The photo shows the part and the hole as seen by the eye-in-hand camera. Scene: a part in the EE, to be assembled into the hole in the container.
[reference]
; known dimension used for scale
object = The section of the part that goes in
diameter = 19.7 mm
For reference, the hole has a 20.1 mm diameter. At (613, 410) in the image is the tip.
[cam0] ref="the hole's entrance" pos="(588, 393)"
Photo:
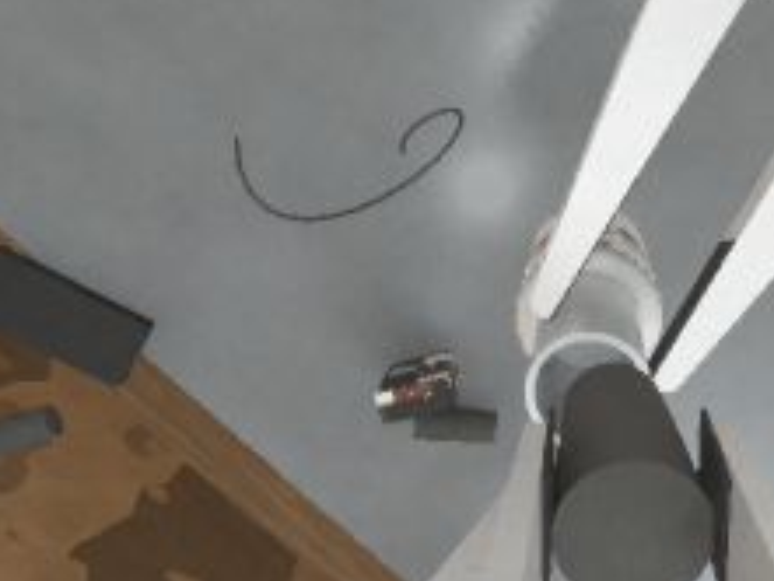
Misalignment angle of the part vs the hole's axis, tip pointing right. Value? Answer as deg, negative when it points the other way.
-2
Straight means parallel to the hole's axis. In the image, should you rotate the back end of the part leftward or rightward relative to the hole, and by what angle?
Leftward, 2°
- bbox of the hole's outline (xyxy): [534, 340, 643, 443]
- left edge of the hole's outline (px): (533, 395)
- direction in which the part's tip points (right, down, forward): [-0.04, -0.29, 0.96]
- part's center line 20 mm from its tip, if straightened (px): (616, 457)
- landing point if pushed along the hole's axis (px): (611, 394)
